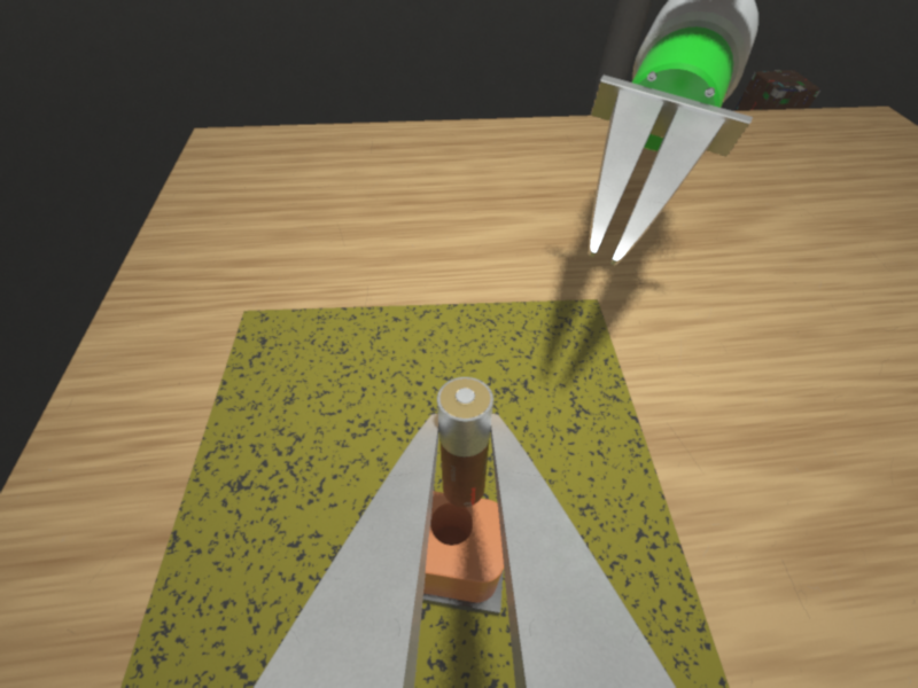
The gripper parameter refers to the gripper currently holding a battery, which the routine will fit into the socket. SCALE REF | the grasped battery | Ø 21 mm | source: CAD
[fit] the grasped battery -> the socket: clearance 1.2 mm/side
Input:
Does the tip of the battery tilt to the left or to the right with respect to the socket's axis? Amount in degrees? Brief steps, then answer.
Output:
Tip at (463, 487)
50 mm back along its center line: (464, 428)
If it were straight, that would be at (469, 429)
The difference has a component of 5.0 px to the left
At about 2.45 px/mm, that's 5.0 / 2.45 = 2.0 mm
Its back end leans asin(2.0 / 50) = 2° that way, so its tip points to the right
So: Right, 2 degrees
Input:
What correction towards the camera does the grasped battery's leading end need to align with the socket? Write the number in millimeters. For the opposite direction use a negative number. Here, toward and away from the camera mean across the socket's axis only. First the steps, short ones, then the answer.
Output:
Tip at (463, 487), socket at (451, 523)
Gap along the axis ≈ 35.0 mm
Pushed straight in, it lands at (460, 516)
Its miss has a component of 7.3 px further from the camera
Scale that way ≈ 1.82 px/mm
Offset = 7.3 / 1.82 = 4.0 mm
So: 4.0
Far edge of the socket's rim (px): (453, 502)
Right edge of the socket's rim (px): (473, 525)
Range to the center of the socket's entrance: 24.2 cm
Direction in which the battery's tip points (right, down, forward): [-0.01, 0.72, 0.70]
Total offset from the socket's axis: 6.1 mm
